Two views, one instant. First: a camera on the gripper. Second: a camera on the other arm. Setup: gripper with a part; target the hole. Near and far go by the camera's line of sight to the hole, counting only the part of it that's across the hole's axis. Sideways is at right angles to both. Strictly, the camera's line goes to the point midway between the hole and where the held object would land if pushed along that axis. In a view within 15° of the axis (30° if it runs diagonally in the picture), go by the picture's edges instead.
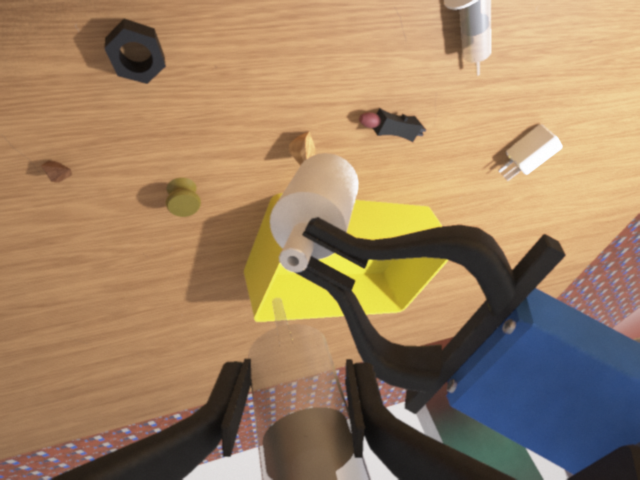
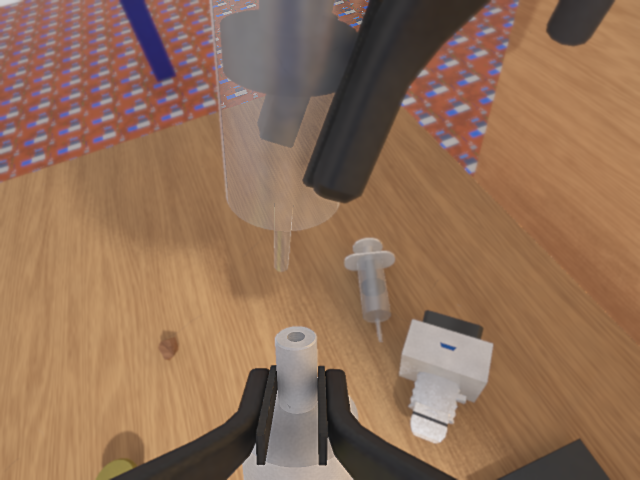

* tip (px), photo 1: (276, 301)
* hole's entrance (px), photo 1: (293, 261)
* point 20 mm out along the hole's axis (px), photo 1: (277, 296)
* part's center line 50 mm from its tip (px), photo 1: (310, 454)
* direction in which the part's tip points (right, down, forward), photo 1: [-0.23, -0.56, 0.80]
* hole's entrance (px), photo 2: (295, 336)
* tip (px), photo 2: (281, 266)
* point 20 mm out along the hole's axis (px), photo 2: (293, 262)
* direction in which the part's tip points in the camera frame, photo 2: [-0.09, 0.73, 0.68]
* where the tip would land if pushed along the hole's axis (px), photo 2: (284, 337)
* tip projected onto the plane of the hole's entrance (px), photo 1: (291, 267)
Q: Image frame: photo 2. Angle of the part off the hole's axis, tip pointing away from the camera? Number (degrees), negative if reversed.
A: 24.3
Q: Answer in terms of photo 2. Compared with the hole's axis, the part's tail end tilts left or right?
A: right
